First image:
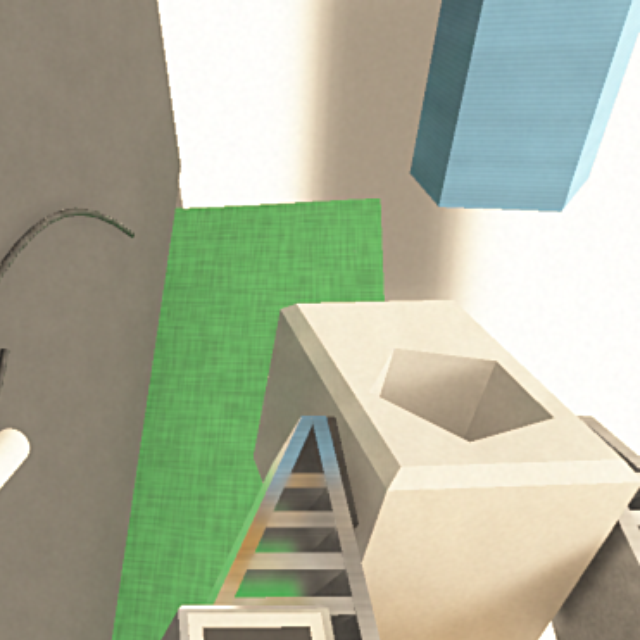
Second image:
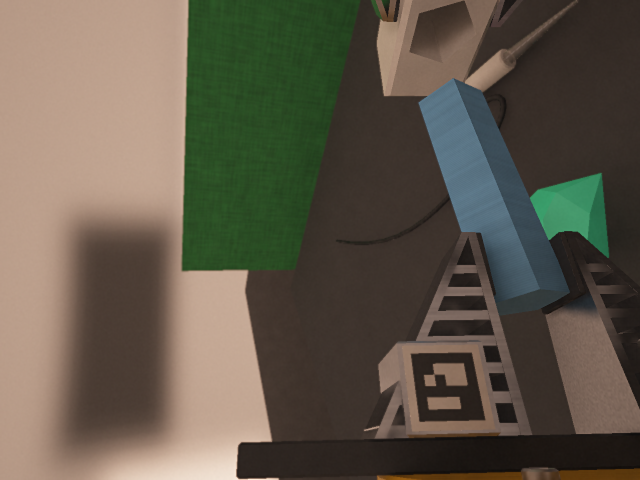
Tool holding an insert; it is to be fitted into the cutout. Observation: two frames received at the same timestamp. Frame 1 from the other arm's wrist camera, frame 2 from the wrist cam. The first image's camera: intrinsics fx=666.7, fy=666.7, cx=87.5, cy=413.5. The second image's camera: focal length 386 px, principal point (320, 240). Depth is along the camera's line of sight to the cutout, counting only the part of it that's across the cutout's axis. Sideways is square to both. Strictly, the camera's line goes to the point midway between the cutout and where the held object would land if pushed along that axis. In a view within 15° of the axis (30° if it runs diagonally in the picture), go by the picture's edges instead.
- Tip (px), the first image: (496, 184)
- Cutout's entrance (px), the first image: (454, 389)
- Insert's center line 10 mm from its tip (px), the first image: (519, 95)
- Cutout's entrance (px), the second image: (442, 33)
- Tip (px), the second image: (448, 104)
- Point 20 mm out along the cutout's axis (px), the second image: (452, 74)
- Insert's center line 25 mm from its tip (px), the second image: (471, 165)
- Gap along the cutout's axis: 25.4 mm
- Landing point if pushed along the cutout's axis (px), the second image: (435, 52)
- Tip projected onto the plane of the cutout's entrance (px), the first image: (433, 362)

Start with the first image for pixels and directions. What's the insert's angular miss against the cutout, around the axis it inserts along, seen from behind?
28 degrees counterclockwise

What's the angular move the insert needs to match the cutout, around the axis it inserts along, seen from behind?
28 degrees clockwise

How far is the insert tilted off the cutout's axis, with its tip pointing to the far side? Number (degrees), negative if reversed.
3

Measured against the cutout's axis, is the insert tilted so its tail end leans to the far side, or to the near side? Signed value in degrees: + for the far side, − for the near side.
-3

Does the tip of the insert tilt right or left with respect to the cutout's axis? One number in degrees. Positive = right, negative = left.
4

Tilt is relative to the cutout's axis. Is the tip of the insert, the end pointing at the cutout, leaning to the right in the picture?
Yes

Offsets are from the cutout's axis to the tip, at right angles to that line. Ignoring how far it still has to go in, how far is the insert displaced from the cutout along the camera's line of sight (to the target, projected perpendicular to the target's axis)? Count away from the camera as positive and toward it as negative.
+5.8 mm

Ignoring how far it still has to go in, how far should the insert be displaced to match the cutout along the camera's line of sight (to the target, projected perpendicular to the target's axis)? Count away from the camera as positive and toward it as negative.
-5.8 mm
